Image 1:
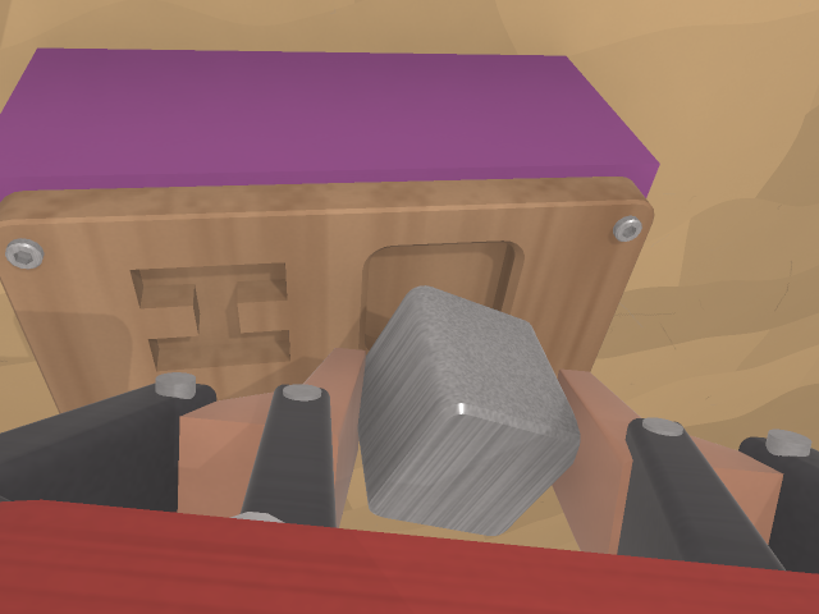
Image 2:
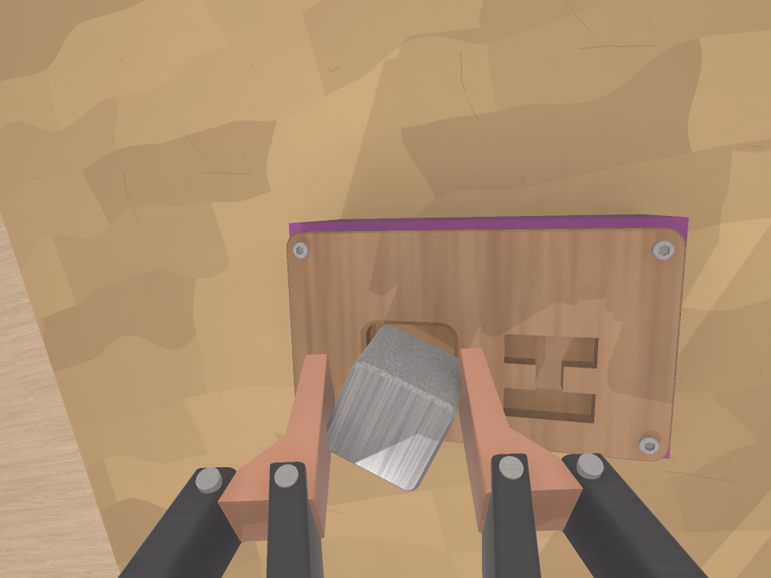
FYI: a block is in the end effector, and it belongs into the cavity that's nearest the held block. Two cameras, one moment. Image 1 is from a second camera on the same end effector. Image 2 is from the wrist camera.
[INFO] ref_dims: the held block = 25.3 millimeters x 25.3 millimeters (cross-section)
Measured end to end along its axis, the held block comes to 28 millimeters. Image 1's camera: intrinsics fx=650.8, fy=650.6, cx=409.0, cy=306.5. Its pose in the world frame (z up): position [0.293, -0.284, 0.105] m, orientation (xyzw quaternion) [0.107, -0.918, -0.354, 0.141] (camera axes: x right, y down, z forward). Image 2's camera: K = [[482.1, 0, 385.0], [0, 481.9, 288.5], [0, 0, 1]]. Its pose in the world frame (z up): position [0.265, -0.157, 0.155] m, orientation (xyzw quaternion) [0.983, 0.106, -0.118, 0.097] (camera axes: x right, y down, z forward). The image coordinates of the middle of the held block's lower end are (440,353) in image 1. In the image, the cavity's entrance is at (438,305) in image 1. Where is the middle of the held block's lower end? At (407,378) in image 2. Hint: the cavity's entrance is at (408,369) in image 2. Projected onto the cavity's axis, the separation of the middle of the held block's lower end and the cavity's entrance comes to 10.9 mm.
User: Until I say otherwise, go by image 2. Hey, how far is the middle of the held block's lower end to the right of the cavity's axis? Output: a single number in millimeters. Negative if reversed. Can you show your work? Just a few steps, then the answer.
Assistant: Leading end at (407,378), cavity at (408,369)
Gap along the axis ≈ 10.9 mm
Pushed straight in, it lands at (415,366)
Its miss has a component of 6.5 px right
Scale that way ≈ 3.27 px/mm
Offset = 6.5 / 3.27 = 2.0 mm
Answer: 2.0

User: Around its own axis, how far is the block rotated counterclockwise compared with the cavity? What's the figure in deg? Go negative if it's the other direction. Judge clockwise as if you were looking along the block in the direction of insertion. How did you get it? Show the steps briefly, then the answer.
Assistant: Across its leading end, its midline runs from (370,360) to (445,397)
Matched to the cavity, that would run from (367,376) to (449,381)
So it's rolled about 25° clockwise
Answer: -25

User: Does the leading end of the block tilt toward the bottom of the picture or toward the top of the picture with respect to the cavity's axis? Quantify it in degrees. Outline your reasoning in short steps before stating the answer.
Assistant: Leading end at (407,378)
20 mm back along its center line: (392,413)
If it were straight, that would be at (390,407)
The difference has a component of 6.2 px toward the bottom of the picture
At about 3.93 px/mm, that's 6.2 / 3.93 = 1.6 mm
Its rear end leans asin(1.6 / 20) = 5° that way, so its leading end points toward the top of the picture
Answer: up, 5°

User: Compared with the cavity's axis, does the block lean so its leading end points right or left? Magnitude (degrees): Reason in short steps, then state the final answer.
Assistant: Leading end at (407,378)
20 mm back along its center line: (392,413)
If it were straight, that would be at (390,407)
The difference has a component of 1.9 px right
At about 4.07 px/mm, that's 1.9 / 4.07 = 0.5 mm
Its rear end leans asin(0.5 / 20) = 1° that way, so its leading end points left
Answer: left, 1°

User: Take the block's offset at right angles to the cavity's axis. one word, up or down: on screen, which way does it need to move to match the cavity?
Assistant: down

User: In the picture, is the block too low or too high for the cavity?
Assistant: It's too high in the picture.

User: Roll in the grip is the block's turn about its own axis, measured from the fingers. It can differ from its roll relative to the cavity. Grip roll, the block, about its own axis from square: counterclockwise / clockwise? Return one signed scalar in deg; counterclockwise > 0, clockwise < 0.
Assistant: -25
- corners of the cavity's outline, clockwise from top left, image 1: (371,252), (521,245), (494,349), (364,359)
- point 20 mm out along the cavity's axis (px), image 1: (464,387)
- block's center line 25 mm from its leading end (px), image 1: (474,466)
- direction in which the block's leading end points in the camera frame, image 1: [-0.17, -0.62, 0.77]
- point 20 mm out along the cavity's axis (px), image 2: (392,394)
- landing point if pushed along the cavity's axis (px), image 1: (427,310)

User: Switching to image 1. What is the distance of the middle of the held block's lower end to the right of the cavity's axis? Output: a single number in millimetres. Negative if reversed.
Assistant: -2.3

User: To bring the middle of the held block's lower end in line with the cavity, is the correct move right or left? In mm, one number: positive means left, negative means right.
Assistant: -2.3
